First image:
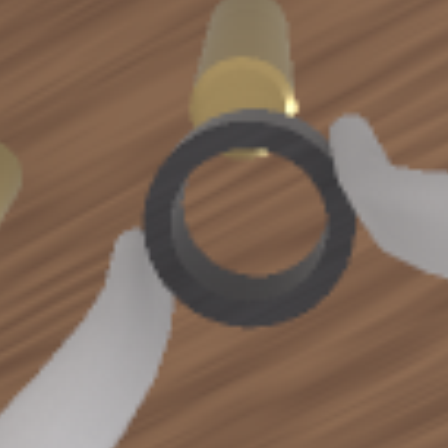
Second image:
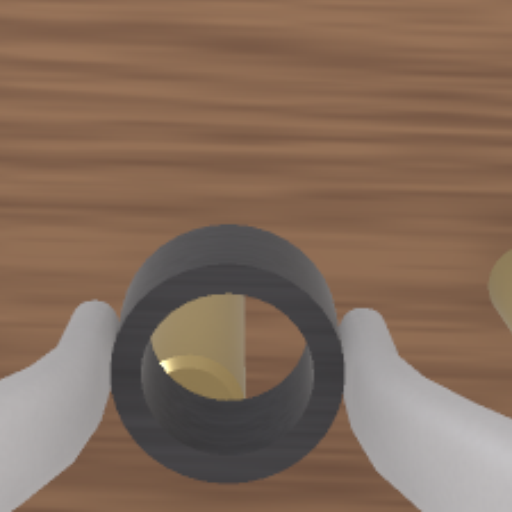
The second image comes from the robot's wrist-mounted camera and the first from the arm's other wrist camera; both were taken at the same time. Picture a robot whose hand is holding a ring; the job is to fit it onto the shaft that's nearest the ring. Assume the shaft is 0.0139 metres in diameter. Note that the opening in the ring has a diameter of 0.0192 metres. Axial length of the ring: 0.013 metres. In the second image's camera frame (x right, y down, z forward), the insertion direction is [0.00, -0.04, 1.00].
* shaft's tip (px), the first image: [242, 110]
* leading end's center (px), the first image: [255, 205]
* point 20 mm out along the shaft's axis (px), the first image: [240, 149]
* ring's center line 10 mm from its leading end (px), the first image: [250, 221]
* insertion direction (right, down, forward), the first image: [0.02, -0.29, 0.96]
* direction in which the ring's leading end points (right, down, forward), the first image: [0.08, -0.18, 0.98]
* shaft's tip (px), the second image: [188, 414]
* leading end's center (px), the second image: [228, 326]
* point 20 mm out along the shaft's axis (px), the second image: [181, 482]
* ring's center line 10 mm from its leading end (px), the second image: [227, 363]
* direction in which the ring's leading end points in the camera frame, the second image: [0.00, -0.16, 0.99]
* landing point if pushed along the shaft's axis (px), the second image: [228, 321]
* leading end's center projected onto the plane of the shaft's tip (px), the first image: [255, 201]

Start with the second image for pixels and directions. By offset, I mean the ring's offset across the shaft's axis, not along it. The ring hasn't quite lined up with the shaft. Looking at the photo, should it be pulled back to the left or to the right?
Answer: It should be pulled back to the left.

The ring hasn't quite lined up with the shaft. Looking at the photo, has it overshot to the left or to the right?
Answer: It has overshot to the right.

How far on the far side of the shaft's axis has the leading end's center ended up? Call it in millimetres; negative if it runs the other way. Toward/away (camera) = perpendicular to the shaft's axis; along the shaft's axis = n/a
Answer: -12

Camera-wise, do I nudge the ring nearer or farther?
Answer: farther

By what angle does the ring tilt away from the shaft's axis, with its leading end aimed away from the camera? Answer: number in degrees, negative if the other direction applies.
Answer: -7

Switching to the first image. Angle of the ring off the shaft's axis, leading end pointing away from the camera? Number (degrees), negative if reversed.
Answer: 6
